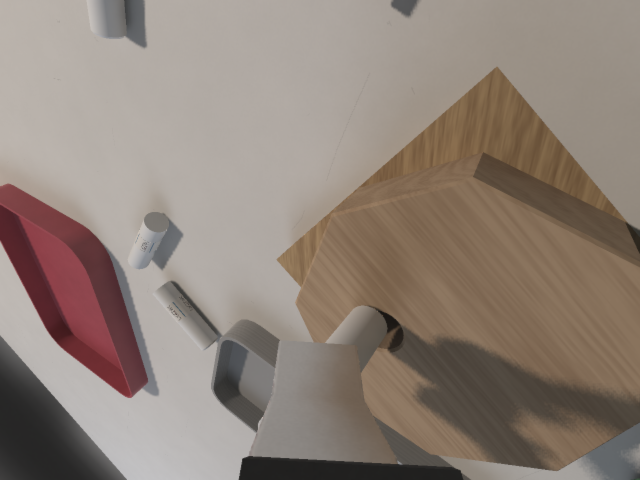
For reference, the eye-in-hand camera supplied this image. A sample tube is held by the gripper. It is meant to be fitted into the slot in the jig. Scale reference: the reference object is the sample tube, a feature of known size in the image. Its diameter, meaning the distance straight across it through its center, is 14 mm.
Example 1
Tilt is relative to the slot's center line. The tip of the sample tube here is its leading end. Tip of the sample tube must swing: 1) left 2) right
1

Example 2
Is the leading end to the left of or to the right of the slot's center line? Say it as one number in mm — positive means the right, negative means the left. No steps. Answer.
-4.7

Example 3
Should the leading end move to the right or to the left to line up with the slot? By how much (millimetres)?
right, 4.7 mm

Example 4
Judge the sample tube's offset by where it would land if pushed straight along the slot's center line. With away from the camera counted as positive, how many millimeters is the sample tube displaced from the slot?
-2.3 mm

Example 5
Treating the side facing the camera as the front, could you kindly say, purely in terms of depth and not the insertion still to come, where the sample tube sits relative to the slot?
In front of it
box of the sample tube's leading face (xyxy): [352, 306, 386, 337]
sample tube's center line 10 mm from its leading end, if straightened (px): (358, 340)
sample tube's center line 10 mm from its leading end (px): (356, 338)
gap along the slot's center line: 0.7 mm
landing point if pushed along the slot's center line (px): (369, 320)
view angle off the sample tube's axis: 43°
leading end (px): (369, 321)

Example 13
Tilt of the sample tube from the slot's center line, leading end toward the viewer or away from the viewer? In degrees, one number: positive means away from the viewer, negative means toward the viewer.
1
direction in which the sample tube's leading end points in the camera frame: [0.50, -0.38, 0.78]
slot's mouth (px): (379, 331)
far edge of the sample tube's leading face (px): (363, 333)
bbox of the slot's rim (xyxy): [357, 312, 402, 350]
